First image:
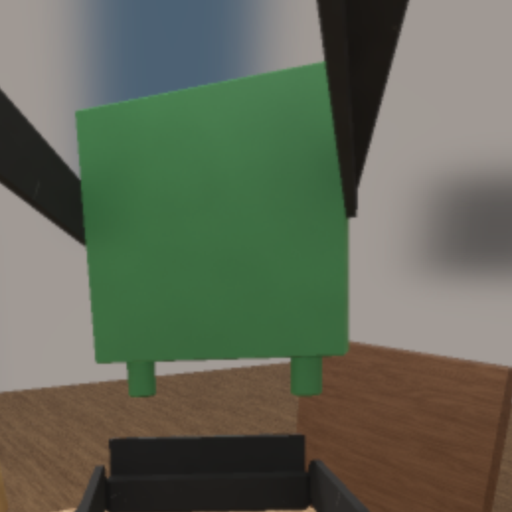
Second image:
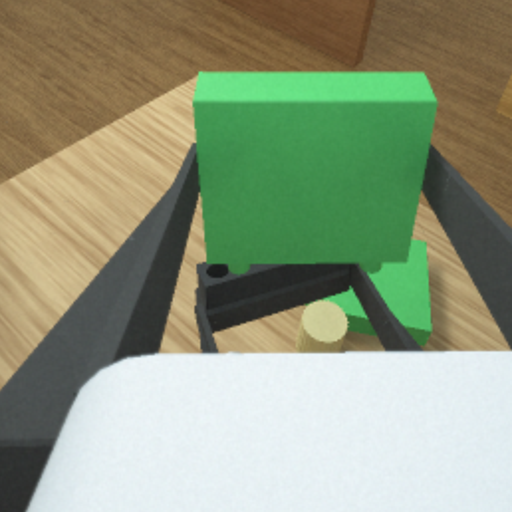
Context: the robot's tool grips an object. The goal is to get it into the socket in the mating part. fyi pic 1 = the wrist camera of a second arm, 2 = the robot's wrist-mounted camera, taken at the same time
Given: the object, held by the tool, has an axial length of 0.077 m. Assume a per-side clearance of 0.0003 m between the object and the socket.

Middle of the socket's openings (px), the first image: x=206, y=436
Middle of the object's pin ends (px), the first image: x=220, y=395
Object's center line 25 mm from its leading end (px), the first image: x=217, y=304
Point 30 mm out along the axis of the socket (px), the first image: x=204, y=344
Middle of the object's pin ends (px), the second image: x=305, y=266
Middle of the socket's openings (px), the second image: x=274, y=255
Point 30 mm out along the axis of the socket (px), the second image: x=272, y=192
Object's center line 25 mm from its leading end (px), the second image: x=307, y=216
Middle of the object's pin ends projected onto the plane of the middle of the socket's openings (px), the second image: x=304, y=292
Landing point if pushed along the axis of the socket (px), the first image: x=221, y=439

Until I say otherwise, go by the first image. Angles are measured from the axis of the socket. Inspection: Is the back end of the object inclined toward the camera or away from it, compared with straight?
The back end is inclined 9° toward the camera.

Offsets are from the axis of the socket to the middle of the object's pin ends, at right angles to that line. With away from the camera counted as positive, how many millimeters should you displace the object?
24 mm

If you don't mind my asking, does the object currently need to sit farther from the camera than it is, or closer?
farther

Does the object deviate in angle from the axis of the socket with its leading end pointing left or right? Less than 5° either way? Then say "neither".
neither

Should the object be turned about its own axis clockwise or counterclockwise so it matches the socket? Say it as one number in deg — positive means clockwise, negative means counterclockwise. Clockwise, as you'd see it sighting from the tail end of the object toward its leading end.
-21

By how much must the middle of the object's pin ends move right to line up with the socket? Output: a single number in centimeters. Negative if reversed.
-0.5

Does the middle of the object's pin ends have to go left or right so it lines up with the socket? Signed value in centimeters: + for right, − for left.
-0.5

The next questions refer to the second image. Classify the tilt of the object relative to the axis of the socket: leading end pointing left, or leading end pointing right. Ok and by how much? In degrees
1° left

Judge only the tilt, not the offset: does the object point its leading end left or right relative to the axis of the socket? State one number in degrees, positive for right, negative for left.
-1
